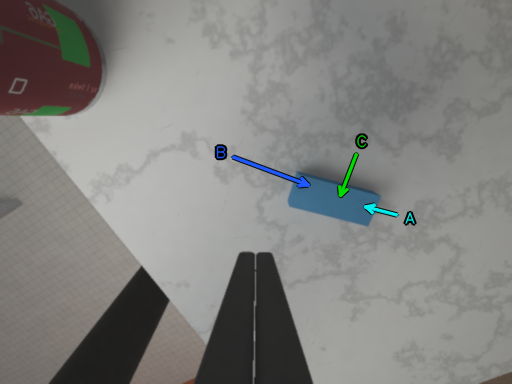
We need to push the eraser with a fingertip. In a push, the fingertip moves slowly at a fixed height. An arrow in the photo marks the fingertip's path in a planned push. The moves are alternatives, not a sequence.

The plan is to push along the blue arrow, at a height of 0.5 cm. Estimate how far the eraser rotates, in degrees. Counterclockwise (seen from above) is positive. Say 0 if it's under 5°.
0

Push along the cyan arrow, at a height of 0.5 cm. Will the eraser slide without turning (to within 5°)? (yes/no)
yes
